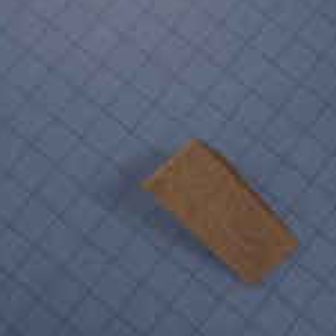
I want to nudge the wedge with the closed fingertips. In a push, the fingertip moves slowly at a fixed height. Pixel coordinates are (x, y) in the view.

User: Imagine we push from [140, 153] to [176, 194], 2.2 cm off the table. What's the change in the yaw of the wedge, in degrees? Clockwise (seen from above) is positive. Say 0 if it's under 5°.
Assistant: -23
